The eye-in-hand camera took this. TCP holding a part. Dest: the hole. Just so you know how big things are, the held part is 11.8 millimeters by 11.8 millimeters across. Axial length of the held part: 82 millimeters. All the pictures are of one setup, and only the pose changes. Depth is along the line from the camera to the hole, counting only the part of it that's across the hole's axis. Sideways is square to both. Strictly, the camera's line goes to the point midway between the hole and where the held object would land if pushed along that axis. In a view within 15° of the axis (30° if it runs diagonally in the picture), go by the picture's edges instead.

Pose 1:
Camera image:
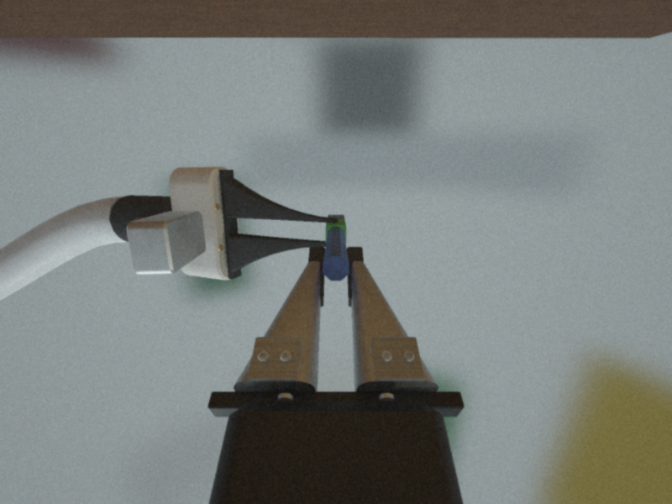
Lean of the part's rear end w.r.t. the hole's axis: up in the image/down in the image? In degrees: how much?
0°

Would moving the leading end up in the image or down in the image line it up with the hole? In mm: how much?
0.0 mm

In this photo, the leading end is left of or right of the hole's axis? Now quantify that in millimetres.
0.0 mm
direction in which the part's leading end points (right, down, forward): [0.00, -0.24, 0.97]

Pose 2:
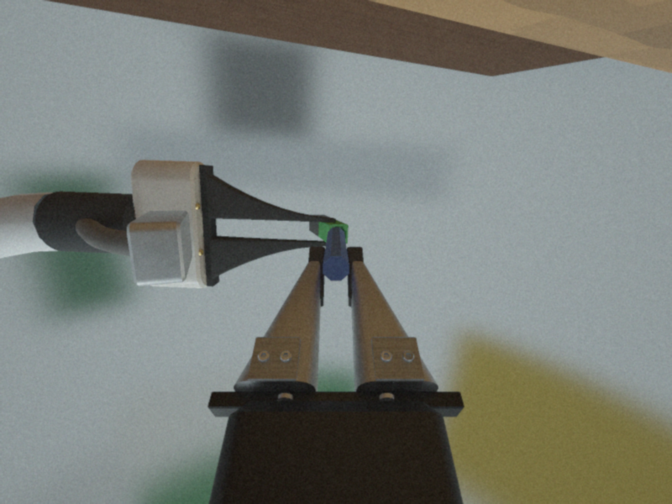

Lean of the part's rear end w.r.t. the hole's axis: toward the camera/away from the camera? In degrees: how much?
toward, 16°

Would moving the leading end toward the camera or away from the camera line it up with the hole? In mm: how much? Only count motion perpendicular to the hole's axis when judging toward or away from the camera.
away, 2.7 mm

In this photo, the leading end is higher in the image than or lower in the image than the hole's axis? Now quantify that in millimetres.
lower, 1.4 mm
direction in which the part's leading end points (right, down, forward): [0.00, -0.24, 0.97]

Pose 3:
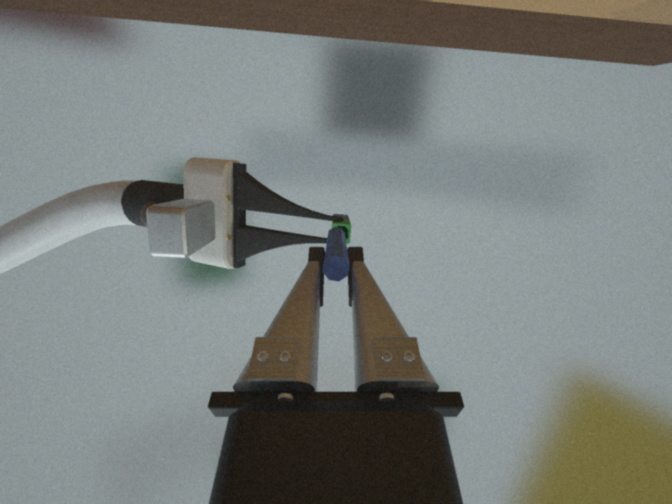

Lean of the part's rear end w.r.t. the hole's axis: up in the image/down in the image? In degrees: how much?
0°

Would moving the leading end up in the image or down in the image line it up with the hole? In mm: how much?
down, 1.2 mm

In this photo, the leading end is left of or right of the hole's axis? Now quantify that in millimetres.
left, 3.8 mm
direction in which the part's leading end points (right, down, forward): [0.00, -0.24, 0.97]

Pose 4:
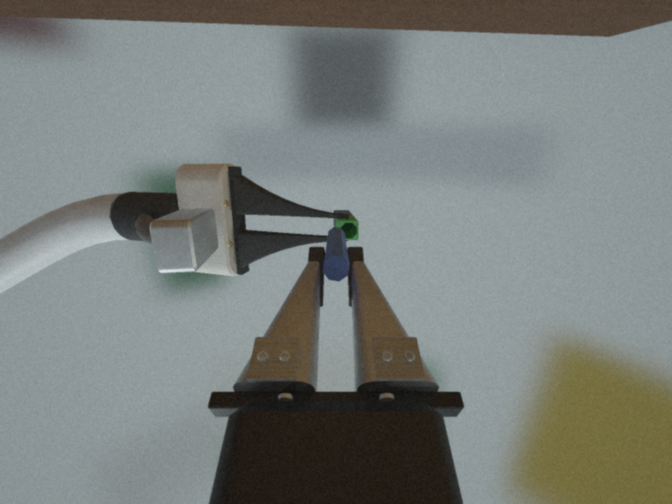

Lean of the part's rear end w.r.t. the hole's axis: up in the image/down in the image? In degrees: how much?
up, 1°

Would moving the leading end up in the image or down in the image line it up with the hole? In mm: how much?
up, 1.4 mm

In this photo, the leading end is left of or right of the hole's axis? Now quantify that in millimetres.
left, 10.2 mm
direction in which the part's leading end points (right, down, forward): [0.00, -0.24, 0.97]

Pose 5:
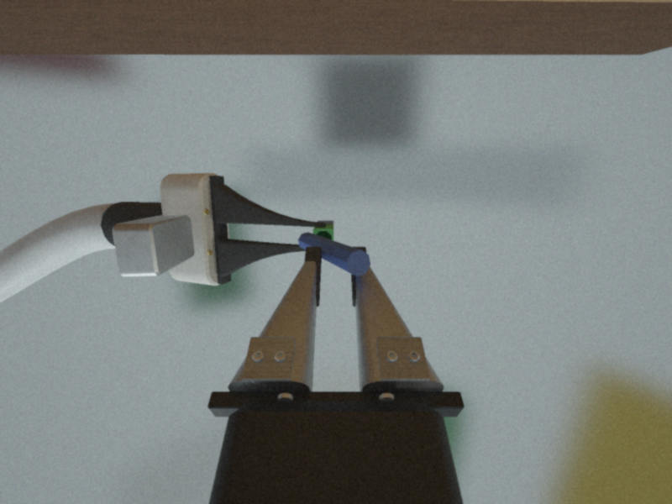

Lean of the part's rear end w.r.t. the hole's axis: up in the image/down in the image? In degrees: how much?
up, 2°

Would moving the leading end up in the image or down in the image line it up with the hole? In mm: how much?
up, 0.4 mm

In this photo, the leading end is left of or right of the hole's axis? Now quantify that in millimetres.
left, 11.4 mm
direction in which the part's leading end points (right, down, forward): [-0.38, -0.16, 0.91]

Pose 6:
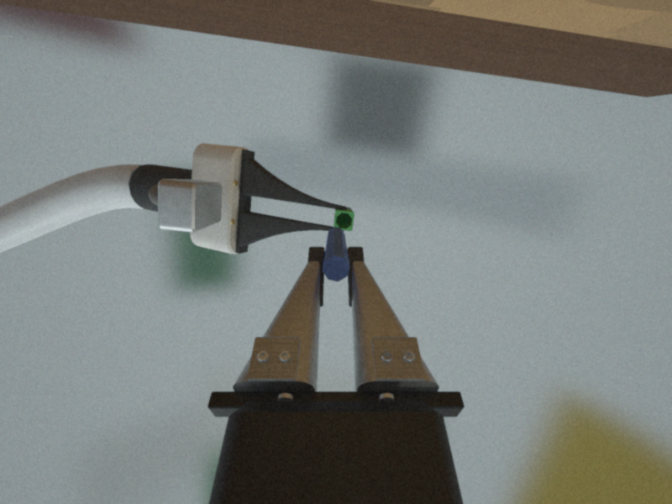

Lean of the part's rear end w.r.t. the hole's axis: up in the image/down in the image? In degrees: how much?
down, 2°

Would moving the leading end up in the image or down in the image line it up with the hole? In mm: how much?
up, 8.1 mm

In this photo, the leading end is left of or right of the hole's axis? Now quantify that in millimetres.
left, 6.3 mm
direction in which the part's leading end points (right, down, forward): [0.00, -0.24, 0.97]

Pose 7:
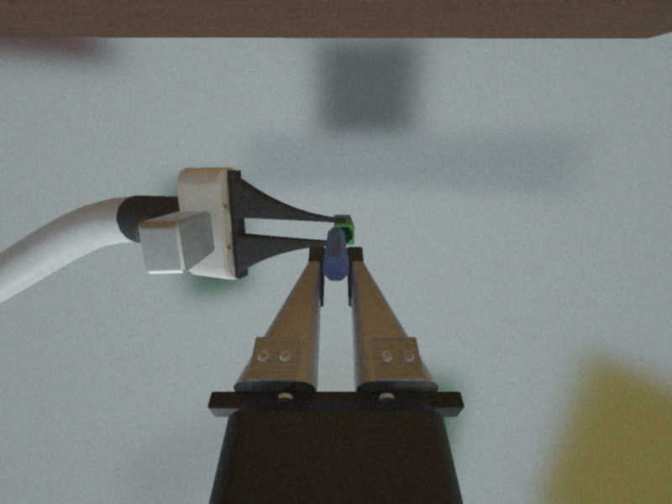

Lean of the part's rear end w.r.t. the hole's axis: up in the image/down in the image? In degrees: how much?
0°

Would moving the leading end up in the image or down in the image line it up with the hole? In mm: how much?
down, 0.2 mm

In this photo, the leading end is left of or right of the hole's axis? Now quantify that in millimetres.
left, 5.9 mm
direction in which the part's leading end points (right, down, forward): [0.00, -0.24, 0.97]

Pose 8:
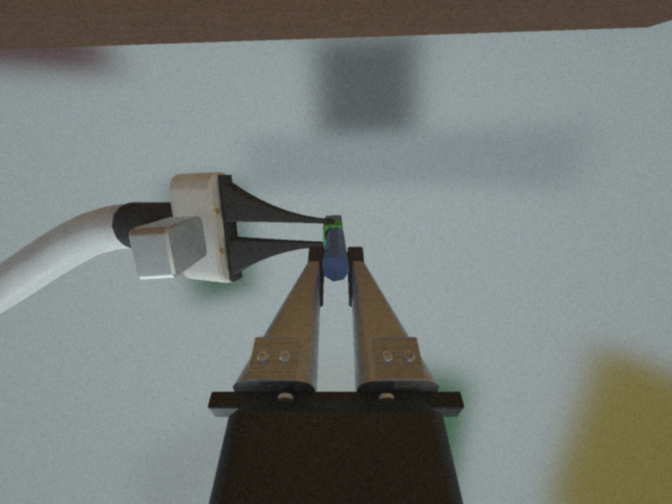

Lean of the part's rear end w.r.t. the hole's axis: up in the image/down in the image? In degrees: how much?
0°

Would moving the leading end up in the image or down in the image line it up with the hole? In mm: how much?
down, 1.2 mm

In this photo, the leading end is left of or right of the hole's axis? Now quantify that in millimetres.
right, 2.0 mm
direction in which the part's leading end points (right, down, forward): [0.00, -0.24, 0.97]
